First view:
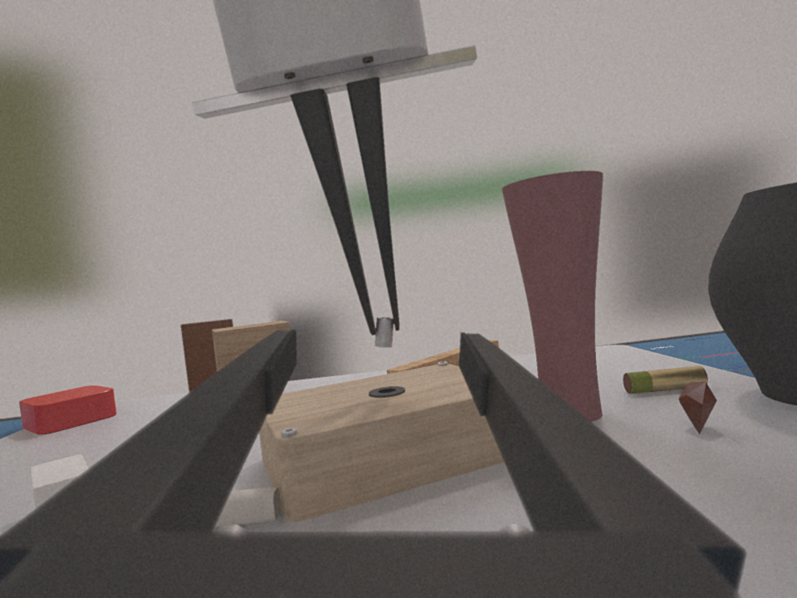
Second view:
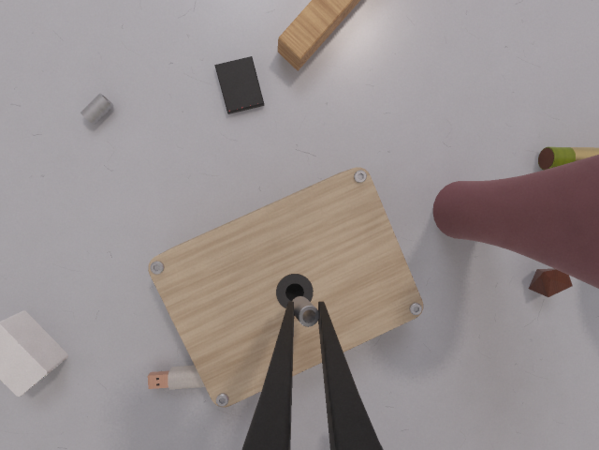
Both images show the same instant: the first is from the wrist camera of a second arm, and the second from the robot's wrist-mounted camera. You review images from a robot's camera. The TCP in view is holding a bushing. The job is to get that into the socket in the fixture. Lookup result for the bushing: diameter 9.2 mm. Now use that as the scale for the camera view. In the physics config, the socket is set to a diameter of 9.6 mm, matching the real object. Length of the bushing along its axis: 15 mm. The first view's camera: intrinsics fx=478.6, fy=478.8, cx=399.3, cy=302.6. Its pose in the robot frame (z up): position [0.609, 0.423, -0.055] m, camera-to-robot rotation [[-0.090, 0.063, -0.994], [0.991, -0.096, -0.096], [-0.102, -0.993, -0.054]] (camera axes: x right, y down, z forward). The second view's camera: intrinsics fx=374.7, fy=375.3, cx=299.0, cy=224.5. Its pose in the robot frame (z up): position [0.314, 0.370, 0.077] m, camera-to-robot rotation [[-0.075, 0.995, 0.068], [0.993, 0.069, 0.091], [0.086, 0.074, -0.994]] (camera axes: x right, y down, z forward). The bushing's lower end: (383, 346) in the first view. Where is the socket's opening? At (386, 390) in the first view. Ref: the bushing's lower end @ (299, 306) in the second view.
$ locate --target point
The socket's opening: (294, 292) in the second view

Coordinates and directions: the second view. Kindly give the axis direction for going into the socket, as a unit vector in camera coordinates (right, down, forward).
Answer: [-0.09, -0.07, 0.99]
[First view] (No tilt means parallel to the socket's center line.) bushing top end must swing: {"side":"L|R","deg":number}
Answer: {"side":"L","deg":10}
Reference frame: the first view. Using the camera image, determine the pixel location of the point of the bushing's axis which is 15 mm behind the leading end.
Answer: (385, 317)
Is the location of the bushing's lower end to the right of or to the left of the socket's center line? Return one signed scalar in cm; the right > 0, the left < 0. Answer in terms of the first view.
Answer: +0.06
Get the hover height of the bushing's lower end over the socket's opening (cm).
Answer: 2.36 cm
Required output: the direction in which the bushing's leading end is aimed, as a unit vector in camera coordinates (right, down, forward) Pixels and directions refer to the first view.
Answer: [-0.07, 1.00, 0.06]
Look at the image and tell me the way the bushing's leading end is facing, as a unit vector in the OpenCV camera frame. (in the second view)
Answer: [-0.26, -0.08, 0.96]
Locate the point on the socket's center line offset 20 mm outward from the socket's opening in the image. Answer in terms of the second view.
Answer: (297, 303)
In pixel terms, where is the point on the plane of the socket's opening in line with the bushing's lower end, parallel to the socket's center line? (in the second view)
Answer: (296, 293)
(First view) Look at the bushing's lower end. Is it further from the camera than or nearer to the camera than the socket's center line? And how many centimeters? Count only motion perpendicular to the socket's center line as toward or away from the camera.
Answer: Nearer, 0.03 cm
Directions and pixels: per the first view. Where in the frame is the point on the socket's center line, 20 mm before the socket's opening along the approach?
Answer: (382, 353)
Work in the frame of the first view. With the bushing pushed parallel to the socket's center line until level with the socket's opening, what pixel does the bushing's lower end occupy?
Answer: (388, 390)
